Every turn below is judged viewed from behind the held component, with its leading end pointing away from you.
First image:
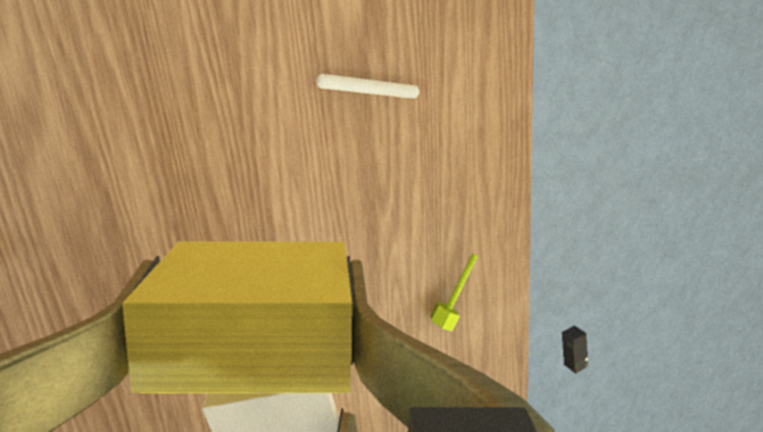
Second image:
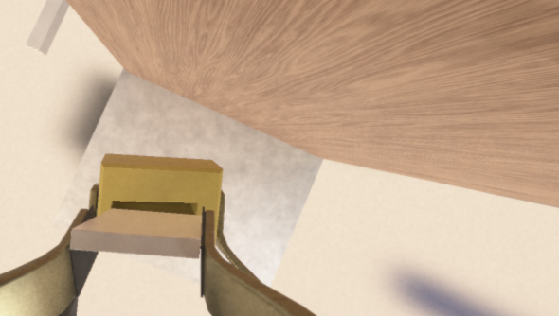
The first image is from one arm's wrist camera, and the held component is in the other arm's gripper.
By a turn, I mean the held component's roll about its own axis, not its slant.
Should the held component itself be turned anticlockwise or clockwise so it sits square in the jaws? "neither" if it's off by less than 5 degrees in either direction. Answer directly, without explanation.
neither
